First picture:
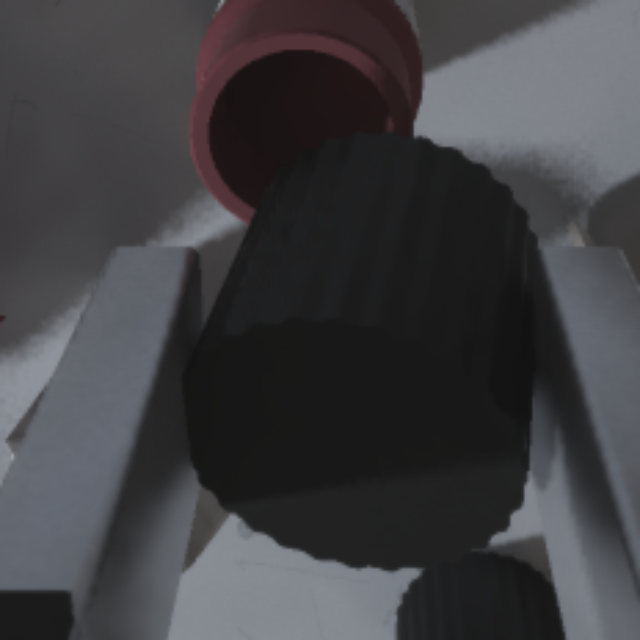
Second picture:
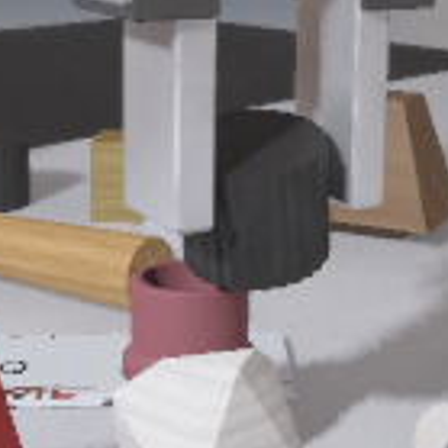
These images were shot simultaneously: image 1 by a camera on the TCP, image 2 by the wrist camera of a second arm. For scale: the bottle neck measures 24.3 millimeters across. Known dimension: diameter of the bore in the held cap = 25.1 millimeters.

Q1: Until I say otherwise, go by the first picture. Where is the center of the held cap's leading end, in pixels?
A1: (394, 250)
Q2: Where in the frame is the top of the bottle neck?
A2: (301, 137)
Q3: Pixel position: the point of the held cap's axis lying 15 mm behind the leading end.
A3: (368, 361)
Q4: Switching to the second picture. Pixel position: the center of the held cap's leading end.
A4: (257, 251)
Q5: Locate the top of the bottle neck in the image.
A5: (190, 275)
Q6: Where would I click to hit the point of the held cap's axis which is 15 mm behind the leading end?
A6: (253, 186)
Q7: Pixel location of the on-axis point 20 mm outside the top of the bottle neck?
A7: (190, 181)
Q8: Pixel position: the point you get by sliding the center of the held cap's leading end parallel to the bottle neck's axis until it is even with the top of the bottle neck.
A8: (256, 281)
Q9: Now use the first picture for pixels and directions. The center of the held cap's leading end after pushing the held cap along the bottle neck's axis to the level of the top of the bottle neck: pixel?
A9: (393, 221)
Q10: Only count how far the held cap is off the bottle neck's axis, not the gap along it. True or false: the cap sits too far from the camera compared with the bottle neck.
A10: True
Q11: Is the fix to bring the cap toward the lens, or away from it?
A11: Toward the lens, 9.5 mm.
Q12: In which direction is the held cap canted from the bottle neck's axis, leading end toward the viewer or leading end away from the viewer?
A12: toward
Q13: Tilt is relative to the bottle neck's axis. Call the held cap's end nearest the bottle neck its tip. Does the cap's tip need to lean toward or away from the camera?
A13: It needs to lean away from the camera.
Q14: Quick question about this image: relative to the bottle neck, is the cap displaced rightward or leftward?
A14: It's displaced rightward.
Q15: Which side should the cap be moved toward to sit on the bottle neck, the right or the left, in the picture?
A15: left
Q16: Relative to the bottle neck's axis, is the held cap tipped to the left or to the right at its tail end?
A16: left
